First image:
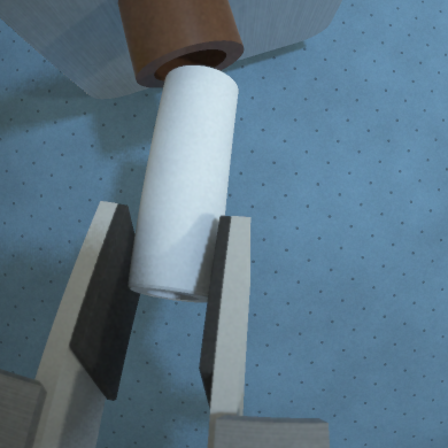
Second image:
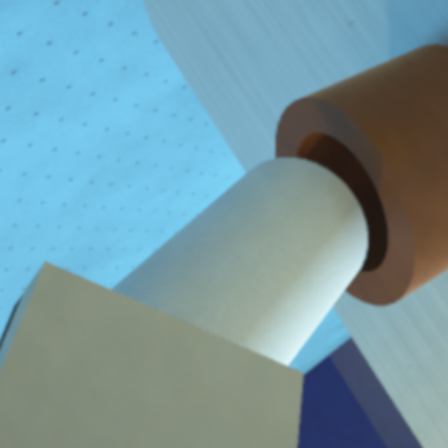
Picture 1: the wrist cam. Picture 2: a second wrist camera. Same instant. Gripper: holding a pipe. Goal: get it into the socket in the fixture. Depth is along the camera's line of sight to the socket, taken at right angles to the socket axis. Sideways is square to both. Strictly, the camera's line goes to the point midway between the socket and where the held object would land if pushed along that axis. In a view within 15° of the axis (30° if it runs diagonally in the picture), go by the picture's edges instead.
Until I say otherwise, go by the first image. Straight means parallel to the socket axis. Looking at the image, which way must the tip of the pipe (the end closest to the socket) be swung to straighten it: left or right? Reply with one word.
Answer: left
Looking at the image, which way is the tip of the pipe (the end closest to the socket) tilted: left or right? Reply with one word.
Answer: right
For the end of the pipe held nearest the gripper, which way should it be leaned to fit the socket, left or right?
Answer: right
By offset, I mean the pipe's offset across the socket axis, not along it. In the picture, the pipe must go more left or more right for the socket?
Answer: More left
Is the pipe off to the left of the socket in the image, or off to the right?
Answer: It's off to the right.
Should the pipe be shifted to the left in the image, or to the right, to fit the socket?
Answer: It should be shifted to the left.
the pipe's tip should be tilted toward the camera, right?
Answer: yes
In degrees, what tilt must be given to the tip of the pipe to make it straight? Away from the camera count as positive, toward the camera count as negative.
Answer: -20°
